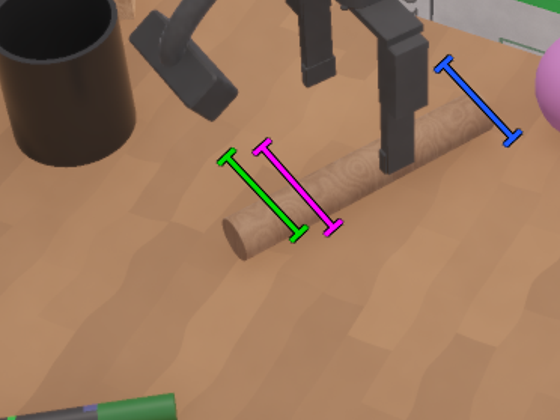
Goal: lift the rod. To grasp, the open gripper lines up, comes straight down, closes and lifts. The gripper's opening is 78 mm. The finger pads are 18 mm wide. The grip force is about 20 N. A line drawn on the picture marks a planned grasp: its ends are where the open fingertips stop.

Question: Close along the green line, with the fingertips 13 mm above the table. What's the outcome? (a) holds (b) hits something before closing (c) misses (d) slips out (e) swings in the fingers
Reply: a
